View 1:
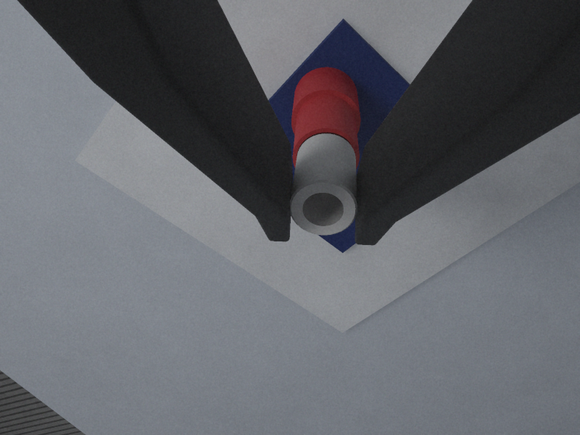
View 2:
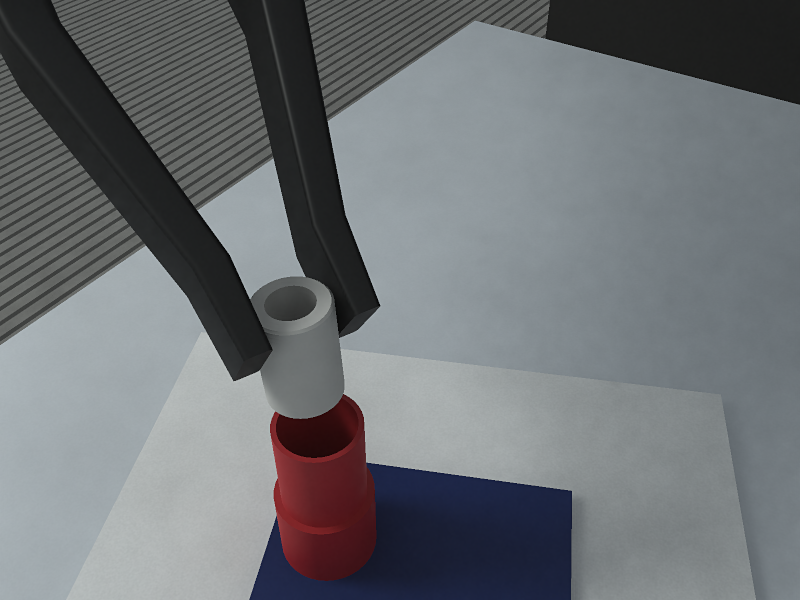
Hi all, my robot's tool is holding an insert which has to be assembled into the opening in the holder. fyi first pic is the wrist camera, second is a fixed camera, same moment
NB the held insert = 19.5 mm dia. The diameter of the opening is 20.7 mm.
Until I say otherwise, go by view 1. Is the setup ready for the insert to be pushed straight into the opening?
No. Shift the insert 4.8 mm away from the camera. Then guide it straight in.
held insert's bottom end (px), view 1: [326, 160]
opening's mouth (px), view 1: [325, 158]
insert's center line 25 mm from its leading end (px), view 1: [323, 203]
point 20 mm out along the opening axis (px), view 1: [325, 190]
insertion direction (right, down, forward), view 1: [0.06, -0.61, 0.79]
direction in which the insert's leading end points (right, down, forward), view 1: [0.09, -0.60, 0.80]
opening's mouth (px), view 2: [317, 424]
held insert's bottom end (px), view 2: [305, 387]
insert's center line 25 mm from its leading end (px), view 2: [292, 313]
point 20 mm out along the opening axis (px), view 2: [311, 369]
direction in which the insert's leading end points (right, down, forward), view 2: [0.04, 0.74, 0.67]
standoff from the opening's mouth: 9.1 mm
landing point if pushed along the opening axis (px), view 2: [308, 412]
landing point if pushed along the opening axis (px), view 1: [326, 146]
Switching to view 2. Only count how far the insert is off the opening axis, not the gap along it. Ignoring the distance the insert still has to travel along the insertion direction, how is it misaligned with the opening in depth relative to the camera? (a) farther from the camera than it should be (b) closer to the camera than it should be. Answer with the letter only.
a
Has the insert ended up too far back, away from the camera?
Yes
